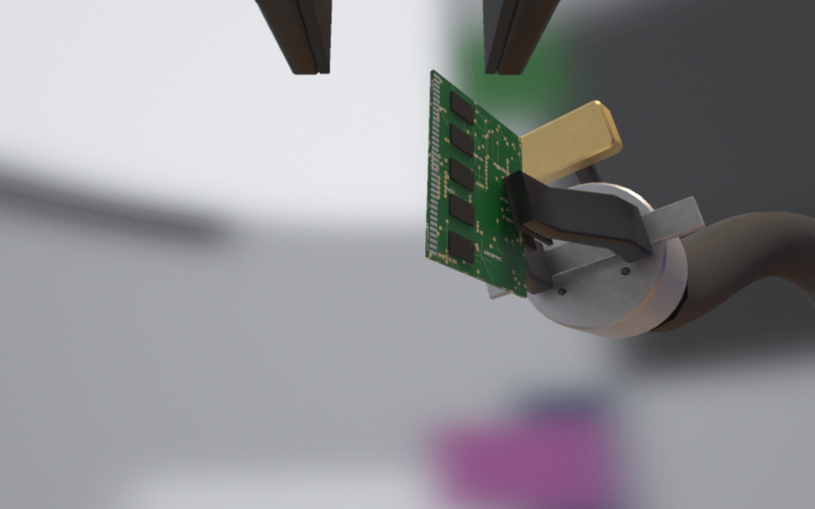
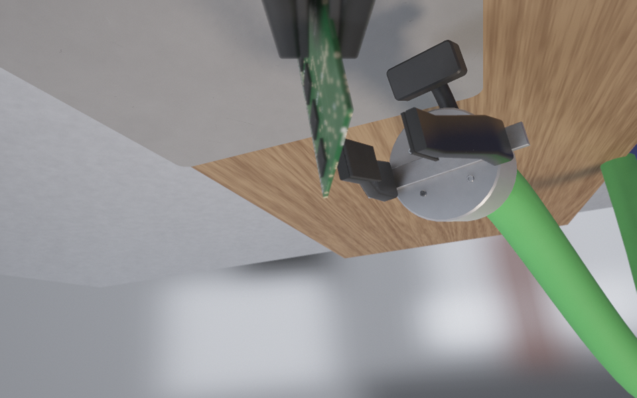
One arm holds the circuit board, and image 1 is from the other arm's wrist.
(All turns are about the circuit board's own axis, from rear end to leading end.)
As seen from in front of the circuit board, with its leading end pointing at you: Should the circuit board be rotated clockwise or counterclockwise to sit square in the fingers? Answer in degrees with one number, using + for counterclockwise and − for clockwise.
10

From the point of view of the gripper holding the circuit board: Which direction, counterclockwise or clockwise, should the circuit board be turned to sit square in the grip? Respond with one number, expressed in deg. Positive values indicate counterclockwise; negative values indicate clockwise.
-10
